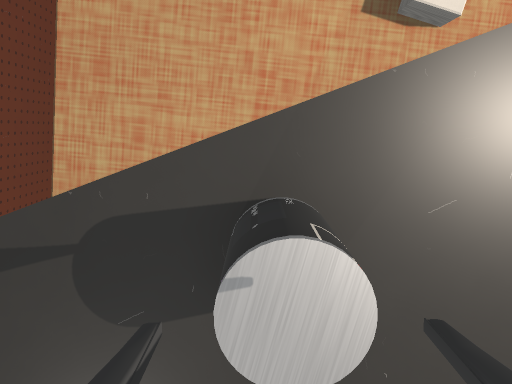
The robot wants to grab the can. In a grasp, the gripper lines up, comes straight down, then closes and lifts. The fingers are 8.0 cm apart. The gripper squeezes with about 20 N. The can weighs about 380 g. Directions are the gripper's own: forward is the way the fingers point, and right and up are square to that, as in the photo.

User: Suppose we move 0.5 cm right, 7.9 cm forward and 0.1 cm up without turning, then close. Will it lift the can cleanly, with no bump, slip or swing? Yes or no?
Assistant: No
